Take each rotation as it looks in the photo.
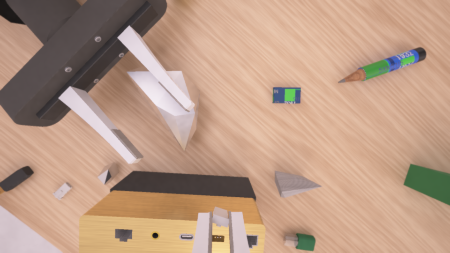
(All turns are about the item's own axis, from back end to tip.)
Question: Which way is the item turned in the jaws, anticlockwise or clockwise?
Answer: clockwise
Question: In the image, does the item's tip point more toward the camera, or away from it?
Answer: away
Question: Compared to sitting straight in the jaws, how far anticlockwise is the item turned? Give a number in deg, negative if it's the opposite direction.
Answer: -19
